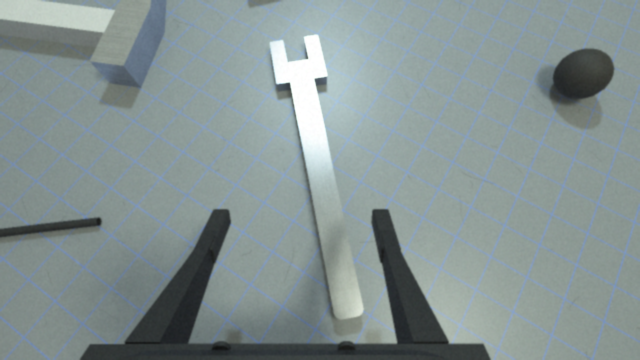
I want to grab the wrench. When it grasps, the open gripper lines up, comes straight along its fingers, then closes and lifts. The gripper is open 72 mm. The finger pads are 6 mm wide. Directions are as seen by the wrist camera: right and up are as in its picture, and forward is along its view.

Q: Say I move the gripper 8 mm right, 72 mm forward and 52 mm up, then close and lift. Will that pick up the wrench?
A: No
